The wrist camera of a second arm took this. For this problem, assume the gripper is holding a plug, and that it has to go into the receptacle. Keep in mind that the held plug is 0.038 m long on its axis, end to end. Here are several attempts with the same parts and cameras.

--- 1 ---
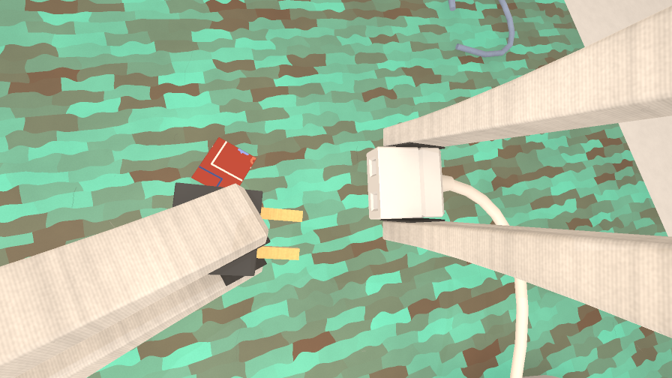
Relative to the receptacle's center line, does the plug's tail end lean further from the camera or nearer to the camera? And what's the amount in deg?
nearer, 3°
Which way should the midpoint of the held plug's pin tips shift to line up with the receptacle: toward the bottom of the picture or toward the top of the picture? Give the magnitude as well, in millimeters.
up, 16 mm
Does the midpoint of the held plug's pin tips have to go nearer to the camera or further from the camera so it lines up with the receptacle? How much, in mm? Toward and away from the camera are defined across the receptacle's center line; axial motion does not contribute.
further, 1 mm
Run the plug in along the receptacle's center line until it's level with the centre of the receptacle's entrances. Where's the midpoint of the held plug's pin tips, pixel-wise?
(375, 231)

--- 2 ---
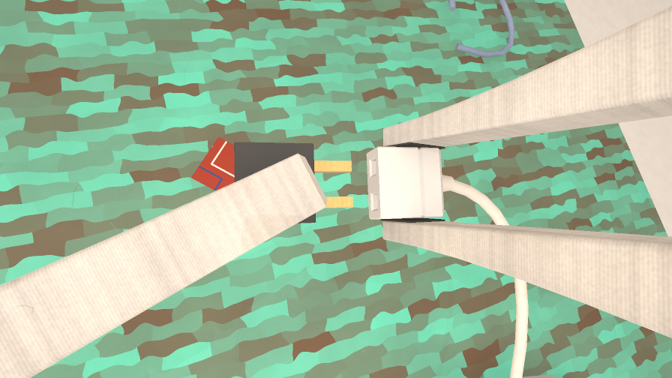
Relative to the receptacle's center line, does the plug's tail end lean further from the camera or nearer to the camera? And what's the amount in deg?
0°
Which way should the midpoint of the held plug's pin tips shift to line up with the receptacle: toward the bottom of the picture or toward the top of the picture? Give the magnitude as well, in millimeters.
0 mm
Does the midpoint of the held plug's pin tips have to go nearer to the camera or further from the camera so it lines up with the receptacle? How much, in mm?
0 mm
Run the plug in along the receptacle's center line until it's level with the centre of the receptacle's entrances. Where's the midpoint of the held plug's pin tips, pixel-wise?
(373, 184)

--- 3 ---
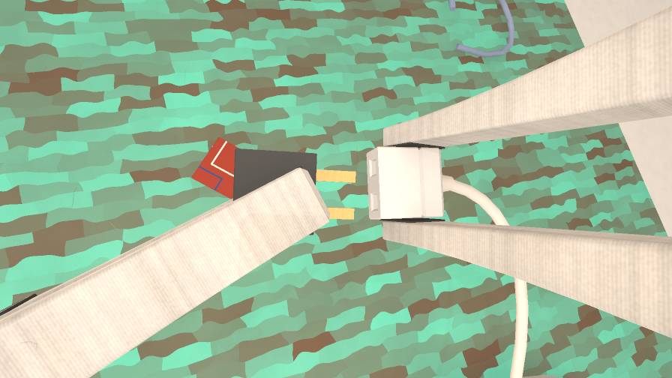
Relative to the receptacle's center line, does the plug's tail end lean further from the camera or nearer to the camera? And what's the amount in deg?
further, 3°
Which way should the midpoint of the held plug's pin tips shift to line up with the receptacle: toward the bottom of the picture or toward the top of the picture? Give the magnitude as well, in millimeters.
up, 4 mm
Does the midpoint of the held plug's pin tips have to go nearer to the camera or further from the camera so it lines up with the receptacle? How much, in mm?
further, 4 mm
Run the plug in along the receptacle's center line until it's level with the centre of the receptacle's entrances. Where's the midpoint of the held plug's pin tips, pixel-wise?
(377, 194)

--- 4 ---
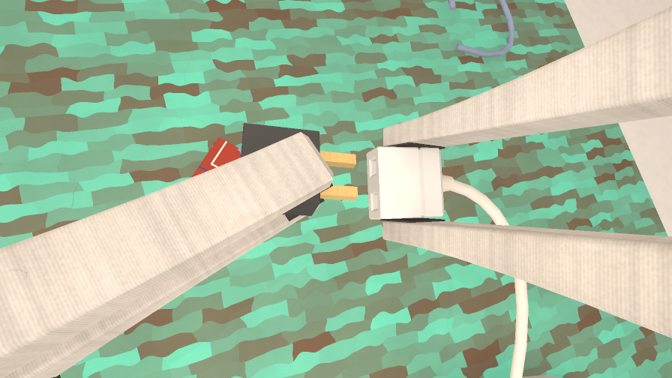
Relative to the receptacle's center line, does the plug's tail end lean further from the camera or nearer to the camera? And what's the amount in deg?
0°
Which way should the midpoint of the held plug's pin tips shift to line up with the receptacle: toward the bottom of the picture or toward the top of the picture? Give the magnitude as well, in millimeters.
down, 2 mm
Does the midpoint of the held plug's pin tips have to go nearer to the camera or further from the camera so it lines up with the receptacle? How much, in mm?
0 mm
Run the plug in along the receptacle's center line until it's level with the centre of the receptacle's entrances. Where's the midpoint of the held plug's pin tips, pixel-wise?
(373, 177)

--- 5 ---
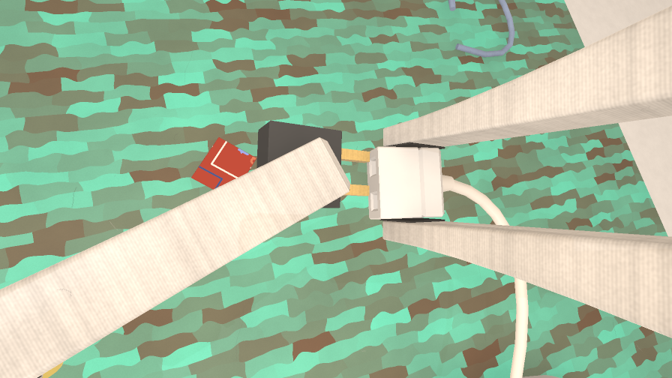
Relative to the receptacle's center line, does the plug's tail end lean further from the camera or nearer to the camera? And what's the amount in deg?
nearer, 12°
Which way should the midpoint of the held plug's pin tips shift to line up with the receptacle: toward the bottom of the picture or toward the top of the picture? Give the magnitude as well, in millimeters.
down, 4 mm
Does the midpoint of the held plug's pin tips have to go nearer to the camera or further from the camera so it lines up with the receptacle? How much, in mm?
nearer, 4 mm
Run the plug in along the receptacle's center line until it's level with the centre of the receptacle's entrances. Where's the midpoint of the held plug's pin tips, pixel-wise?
(369, 174)

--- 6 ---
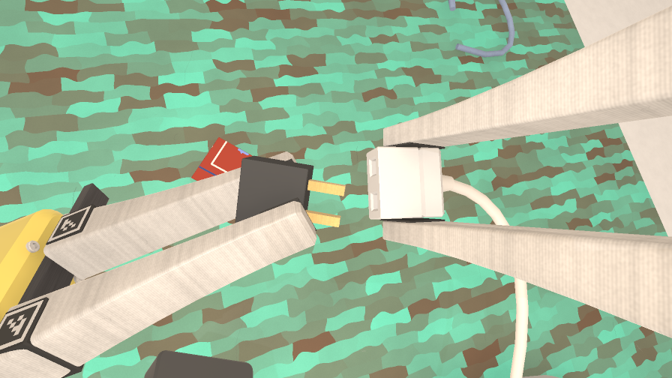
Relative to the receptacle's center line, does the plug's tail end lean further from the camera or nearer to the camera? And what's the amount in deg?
further, 18°
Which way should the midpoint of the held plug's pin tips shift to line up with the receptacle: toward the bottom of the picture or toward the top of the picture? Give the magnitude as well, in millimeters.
up, 8 mm
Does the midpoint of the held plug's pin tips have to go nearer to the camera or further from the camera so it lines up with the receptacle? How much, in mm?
nearer, 13 mm
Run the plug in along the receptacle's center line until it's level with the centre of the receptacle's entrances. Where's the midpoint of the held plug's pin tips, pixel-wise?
(362, 205)

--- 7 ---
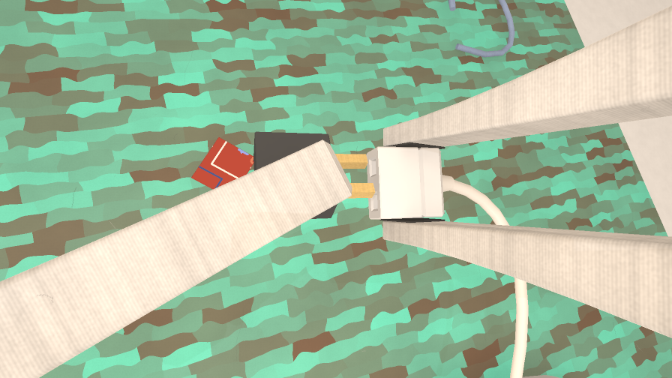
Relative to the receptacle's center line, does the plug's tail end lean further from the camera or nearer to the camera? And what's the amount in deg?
nearer, 1°
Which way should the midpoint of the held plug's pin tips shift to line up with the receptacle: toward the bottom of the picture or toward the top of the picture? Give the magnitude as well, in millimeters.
down, 3 mm
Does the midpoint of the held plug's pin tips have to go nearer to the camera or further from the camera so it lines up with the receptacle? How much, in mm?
further, 1 mm
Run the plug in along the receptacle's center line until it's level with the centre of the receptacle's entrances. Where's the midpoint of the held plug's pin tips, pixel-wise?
(374, 175)

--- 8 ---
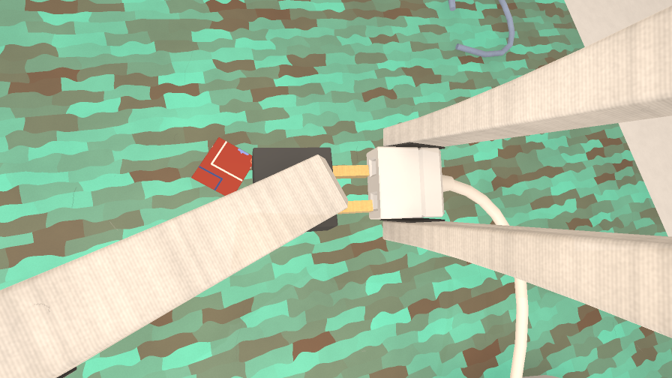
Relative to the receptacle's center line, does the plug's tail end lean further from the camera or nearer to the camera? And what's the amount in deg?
nearer, 1°
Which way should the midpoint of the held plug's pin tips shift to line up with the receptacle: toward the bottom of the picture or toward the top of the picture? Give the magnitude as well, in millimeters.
up, 2 mm
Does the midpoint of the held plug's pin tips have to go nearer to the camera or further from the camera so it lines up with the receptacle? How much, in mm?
further, 2 mm
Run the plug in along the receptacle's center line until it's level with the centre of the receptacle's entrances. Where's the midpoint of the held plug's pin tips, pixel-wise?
(375, 188)
